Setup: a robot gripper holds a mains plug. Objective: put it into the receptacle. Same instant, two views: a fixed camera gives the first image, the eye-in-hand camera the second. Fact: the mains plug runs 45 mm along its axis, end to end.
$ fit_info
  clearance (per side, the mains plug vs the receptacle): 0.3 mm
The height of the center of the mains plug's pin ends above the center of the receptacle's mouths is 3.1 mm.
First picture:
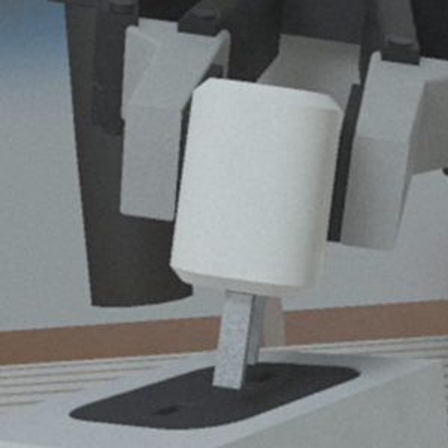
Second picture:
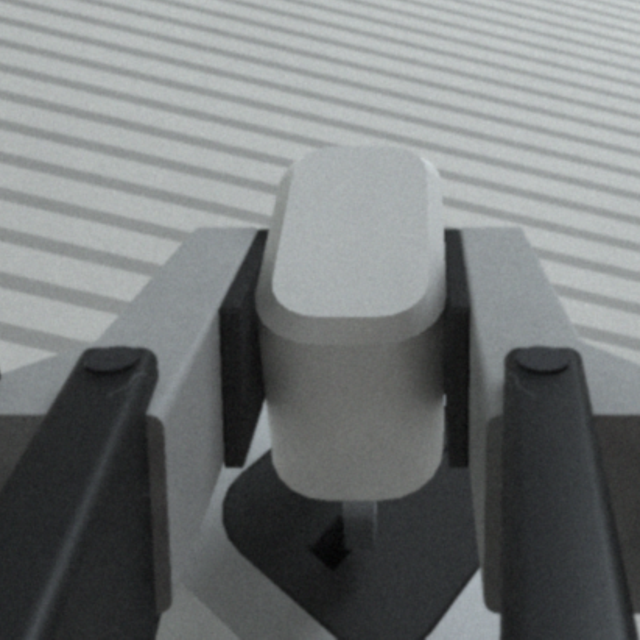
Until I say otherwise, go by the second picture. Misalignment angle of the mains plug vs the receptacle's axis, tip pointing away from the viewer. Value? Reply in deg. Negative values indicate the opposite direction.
5
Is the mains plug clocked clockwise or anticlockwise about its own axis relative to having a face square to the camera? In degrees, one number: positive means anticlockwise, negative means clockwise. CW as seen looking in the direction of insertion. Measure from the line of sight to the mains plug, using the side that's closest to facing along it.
-5
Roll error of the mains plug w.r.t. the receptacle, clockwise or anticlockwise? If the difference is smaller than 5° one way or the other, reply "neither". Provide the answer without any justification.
Anticlockwise
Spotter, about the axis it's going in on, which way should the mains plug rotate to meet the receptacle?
Clockwise
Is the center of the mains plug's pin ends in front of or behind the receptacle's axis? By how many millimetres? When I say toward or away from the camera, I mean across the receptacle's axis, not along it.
2 mm behind
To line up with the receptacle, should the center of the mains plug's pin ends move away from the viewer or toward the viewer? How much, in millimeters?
2 mm toward
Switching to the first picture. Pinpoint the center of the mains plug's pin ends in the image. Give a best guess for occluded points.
(236, 374)
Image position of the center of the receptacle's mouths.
(219, 391)
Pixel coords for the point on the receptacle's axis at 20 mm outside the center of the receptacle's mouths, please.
(206, 268)
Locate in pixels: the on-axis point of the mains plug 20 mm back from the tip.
(253, 249)
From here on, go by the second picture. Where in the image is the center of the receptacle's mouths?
(382, 494)
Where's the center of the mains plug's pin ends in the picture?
(365, 462)
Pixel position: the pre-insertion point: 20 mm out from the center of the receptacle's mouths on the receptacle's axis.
(412, 397)
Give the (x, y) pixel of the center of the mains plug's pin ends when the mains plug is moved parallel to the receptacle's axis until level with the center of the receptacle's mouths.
(360, 477)
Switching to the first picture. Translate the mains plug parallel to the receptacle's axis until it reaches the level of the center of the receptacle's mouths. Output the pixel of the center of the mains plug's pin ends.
(238, 393)
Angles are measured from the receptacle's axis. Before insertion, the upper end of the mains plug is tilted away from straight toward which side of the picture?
Right
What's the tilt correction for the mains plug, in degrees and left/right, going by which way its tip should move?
13° right
